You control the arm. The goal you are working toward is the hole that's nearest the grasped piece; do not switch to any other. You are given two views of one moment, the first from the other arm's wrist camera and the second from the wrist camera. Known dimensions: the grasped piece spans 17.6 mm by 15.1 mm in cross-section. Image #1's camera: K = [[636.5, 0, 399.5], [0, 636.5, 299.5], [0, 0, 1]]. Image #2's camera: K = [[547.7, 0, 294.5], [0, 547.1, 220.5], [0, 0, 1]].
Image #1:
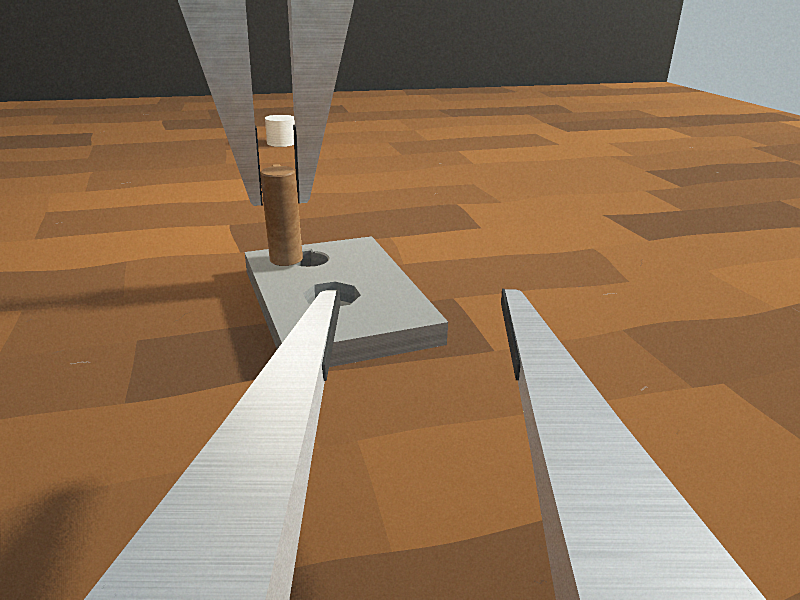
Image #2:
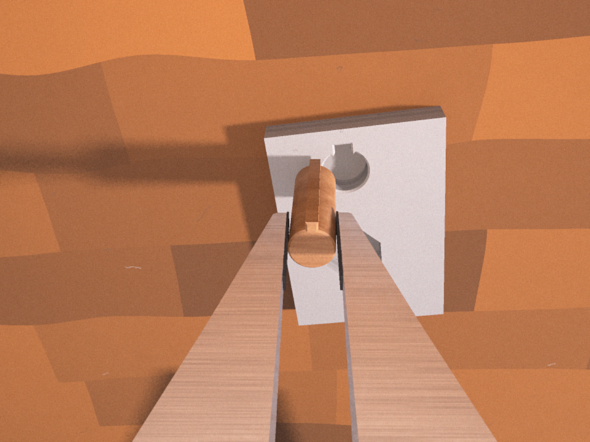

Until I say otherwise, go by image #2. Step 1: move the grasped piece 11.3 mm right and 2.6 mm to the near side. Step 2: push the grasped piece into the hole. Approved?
Not yet. Twist the grasped piece 7° counterclockwise, as seen from its back end. Then make that move, and push it straight in.
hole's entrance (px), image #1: (309, 258)
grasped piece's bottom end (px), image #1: (286, 259)
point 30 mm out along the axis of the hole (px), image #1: (306, 197)
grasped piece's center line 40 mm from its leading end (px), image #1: (278, 175)
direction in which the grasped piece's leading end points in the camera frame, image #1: [0.00, 0.88, 0.47]
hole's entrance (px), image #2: (345, 171)
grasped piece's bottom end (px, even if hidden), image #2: (315, 181)
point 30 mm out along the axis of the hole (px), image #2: (349, 215)
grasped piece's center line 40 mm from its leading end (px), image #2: (312, 245)
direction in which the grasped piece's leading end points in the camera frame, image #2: [0.06, -0.56, 0.83]
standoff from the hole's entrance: 1.8 mm
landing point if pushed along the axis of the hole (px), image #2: (315, 179)
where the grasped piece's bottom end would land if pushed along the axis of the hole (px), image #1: (286, 263)
